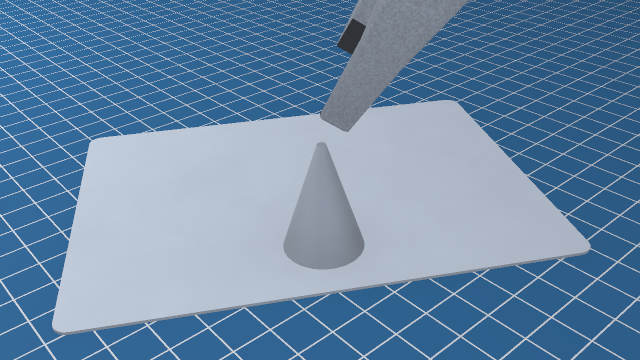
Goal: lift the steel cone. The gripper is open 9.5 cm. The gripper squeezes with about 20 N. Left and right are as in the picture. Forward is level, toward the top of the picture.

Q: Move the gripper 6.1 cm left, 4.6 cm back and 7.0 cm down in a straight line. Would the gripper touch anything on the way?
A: No
